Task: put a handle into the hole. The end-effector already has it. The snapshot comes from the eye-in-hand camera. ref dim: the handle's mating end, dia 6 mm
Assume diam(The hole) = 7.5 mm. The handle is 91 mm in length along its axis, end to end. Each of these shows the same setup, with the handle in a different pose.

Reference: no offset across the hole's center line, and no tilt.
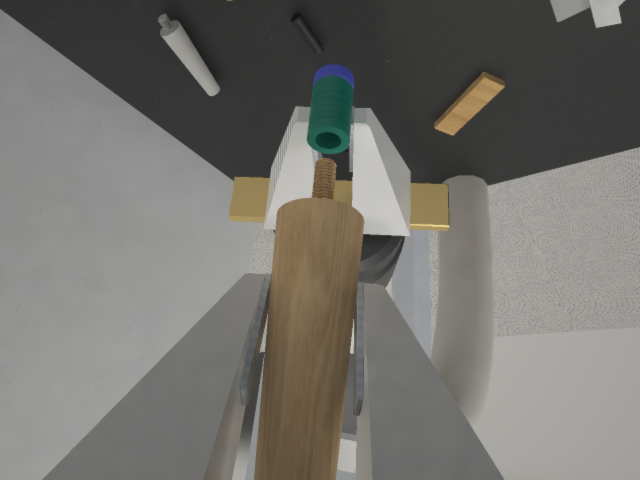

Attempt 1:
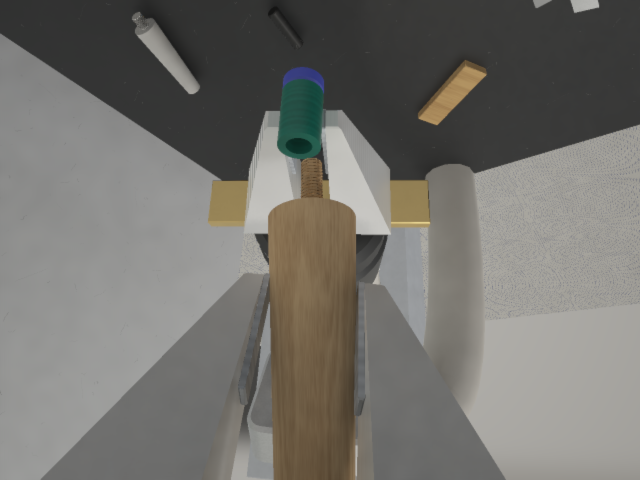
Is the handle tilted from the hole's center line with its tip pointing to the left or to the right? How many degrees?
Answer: 3.3° left
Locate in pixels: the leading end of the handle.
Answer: (311, 163)
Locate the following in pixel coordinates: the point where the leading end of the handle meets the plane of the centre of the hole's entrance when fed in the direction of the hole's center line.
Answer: (312, 149)

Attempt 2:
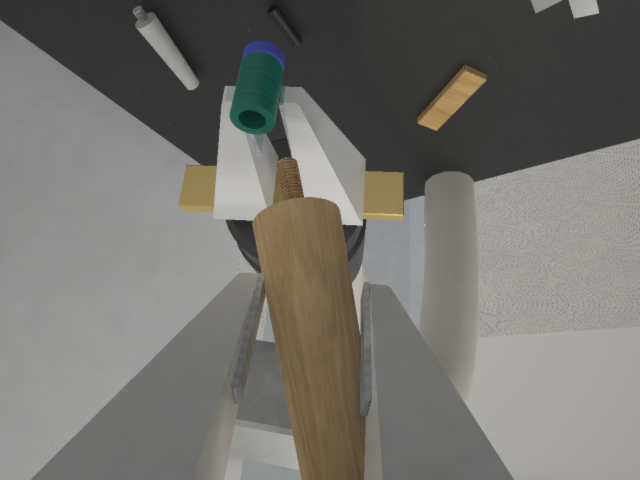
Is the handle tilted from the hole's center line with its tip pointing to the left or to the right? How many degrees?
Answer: 15.2° left
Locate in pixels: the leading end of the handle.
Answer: (286, 163)
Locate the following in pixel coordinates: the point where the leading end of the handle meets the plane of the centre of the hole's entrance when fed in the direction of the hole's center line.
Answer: (290, 137)

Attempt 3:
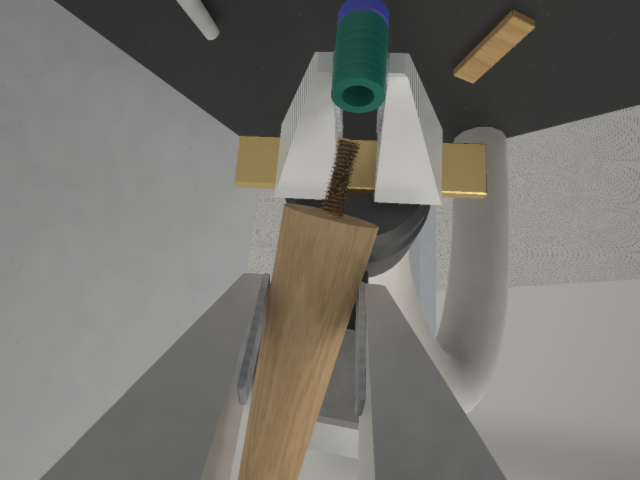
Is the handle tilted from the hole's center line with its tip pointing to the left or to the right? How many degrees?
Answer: 9.7° right
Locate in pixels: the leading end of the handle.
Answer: (349, 140)
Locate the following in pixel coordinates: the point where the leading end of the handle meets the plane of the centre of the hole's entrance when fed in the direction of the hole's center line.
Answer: (352, 105)

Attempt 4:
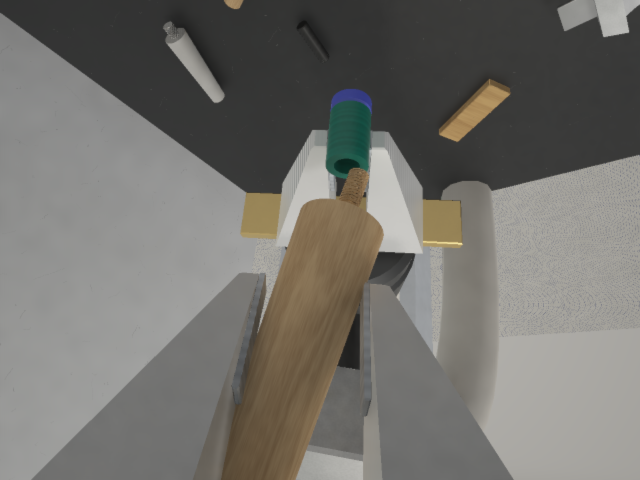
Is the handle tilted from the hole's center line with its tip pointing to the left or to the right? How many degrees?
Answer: 13.0° right
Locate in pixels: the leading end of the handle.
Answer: (359, 174)
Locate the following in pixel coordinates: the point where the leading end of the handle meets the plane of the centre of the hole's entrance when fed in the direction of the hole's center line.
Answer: (359, 167)

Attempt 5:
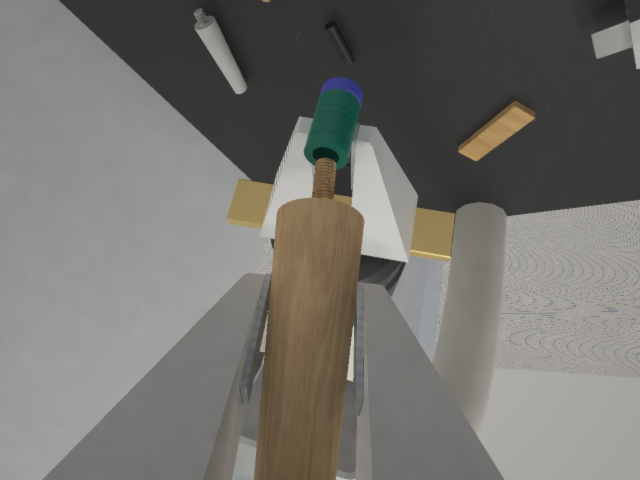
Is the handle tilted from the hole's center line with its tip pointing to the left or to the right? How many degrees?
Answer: 7.5° left
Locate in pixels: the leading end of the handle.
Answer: (325, 164)
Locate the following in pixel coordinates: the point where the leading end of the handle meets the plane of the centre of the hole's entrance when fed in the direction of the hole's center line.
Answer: (326, 162)

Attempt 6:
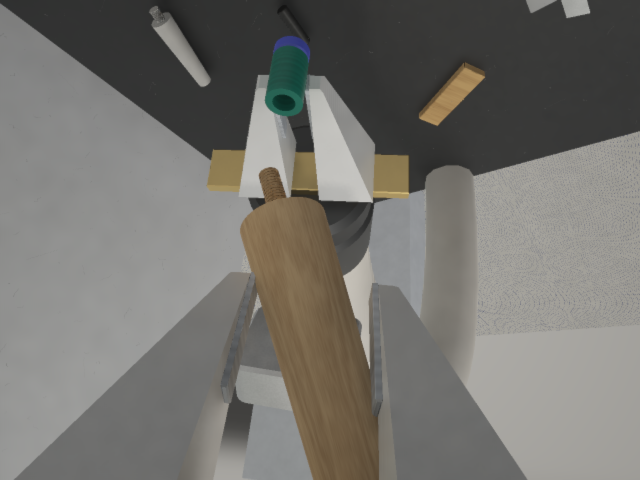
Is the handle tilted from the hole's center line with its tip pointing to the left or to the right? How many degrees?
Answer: 19.7° left
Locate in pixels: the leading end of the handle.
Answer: (268, 173)
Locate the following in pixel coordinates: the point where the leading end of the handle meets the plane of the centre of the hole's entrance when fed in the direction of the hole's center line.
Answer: (281, 93)

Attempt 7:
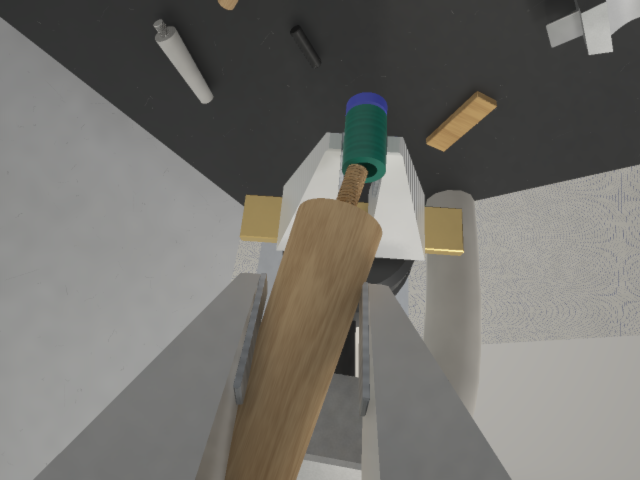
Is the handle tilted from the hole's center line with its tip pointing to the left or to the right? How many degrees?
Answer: 12.9° right
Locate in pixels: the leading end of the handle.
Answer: (357, 170)
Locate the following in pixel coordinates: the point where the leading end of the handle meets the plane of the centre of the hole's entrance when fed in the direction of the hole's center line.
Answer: (357, 167)
